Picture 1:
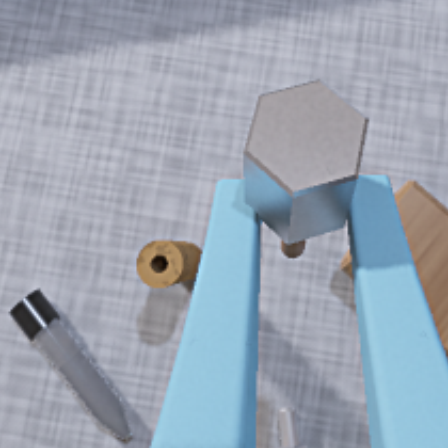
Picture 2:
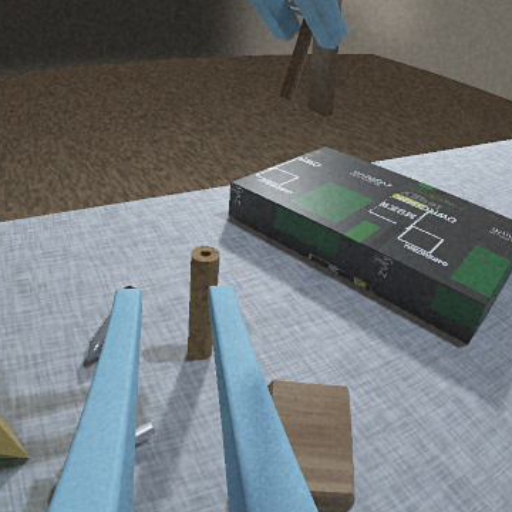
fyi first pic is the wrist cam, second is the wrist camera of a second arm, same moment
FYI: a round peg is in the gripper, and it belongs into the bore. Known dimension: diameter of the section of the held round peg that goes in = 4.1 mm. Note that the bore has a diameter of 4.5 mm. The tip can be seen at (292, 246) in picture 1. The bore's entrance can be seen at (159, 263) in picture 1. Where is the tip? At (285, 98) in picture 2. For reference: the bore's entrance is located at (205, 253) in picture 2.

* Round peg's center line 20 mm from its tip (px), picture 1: (298, 204)
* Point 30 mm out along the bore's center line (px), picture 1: (138, 266)
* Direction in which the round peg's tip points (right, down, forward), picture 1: [-0.01, 0.54, 0.84]
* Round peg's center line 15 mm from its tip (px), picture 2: (300, 50)
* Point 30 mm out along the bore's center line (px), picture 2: (208, 186)
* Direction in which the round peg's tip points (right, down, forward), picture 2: [-0.26, 0.91, 0.33]
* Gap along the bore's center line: 0.071 m
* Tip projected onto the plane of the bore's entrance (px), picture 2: (264, 293)
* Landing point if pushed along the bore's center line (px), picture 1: (290, 247)
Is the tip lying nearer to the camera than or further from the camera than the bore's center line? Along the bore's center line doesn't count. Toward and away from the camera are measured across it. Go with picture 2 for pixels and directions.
Nearer
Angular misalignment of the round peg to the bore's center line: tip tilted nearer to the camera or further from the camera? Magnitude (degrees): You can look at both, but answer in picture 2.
9° nearer
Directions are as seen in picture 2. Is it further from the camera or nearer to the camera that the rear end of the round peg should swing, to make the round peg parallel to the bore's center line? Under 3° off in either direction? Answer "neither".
Nearer
